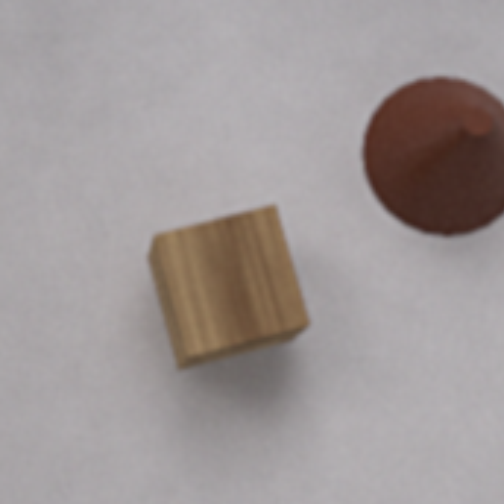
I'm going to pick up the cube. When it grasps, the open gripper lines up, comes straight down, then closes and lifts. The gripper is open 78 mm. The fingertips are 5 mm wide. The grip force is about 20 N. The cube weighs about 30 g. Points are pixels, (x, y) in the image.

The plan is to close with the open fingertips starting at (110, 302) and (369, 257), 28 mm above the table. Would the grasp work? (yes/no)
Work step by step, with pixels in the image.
Way in: clear.
The fingers overlap it by 9 mm from their tips.
Width at the pads: 36 mm
Once gripped, the pads press on it head-on.
Weight: about 30 g
Center of mass: (225, 289), 1 mm horizontally from the middle of where it's gripped
The pads can hold that.
Answer: yes
